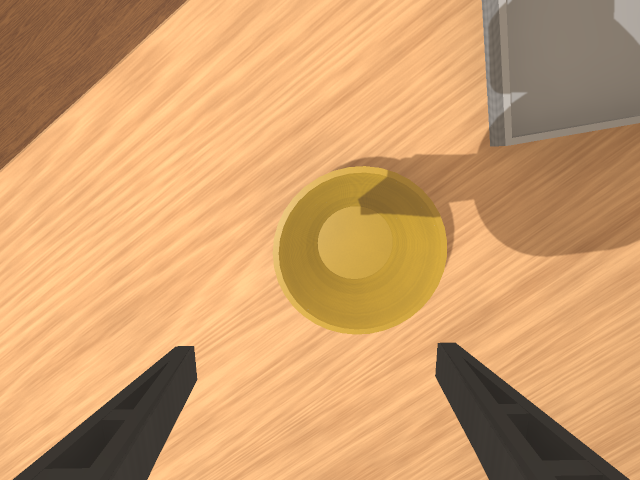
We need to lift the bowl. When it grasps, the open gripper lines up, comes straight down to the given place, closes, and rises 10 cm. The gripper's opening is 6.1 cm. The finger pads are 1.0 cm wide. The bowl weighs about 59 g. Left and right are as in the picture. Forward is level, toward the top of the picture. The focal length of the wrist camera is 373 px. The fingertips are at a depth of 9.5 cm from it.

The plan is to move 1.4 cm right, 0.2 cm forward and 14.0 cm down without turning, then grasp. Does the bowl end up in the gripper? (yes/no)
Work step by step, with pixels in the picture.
Open fingertips: [287, 233] and [386, 232]
Their height above the table: 1.6 cm
Way in: a finger hits the bowl at [282, 230].
Answer: no

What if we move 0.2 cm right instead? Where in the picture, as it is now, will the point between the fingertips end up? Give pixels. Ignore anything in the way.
[324, 361]

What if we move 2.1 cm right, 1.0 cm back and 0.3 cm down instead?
[392, 385]

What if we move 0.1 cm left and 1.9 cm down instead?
[312, 326]

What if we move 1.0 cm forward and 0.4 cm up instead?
[316, 333]
